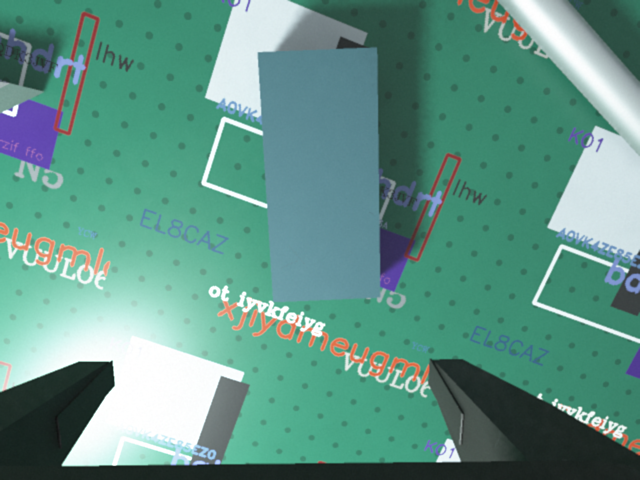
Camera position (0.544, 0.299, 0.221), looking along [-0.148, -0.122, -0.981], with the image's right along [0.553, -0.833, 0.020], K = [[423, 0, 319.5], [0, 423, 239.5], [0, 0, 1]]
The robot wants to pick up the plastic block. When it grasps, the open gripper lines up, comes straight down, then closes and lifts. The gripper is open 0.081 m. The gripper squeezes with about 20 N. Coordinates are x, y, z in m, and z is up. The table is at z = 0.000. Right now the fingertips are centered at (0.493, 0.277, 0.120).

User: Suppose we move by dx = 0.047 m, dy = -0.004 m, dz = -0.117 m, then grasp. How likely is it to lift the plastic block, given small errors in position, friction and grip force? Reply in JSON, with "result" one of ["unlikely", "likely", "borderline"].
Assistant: {"result": "borderline"}
